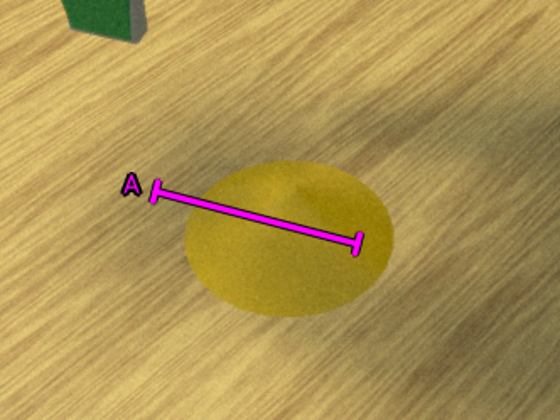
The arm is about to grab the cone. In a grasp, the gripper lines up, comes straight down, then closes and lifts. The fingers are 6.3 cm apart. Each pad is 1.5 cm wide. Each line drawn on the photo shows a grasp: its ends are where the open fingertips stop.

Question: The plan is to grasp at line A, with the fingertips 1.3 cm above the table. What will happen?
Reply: It slips out of the fingers as they lift.
